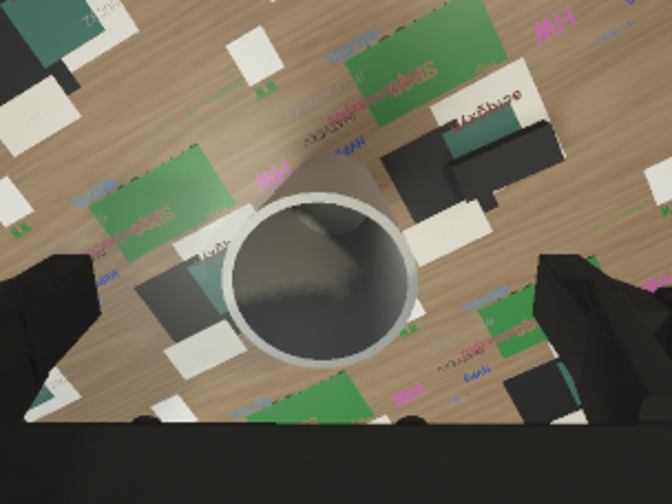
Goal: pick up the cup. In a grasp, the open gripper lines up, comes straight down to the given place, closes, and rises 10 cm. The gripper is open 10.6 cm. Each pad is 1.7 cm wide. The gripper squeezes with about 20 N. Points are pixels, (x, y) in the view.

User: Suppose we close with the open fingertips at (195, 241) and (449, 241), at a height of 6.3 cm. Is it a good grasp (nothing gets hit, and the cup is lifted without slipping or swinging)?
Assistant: Yes.
